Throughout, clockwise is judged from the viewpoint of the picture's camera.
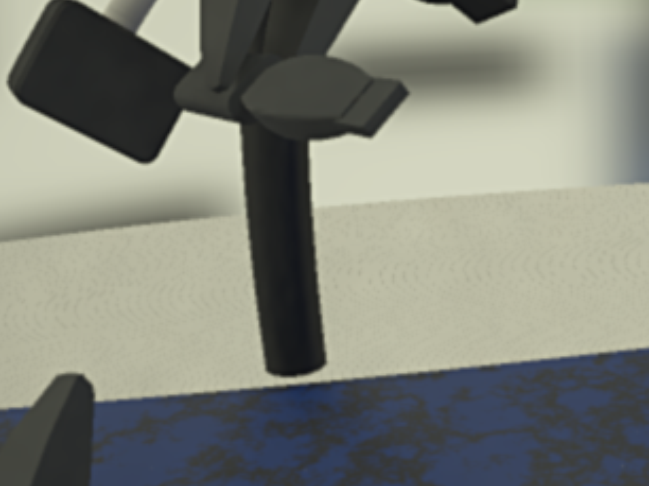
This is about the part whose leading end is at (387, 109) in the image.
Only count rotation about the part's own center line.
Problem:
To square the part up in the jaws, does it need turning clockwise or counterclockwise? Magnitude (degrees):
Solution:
17 degrees counterclockwise
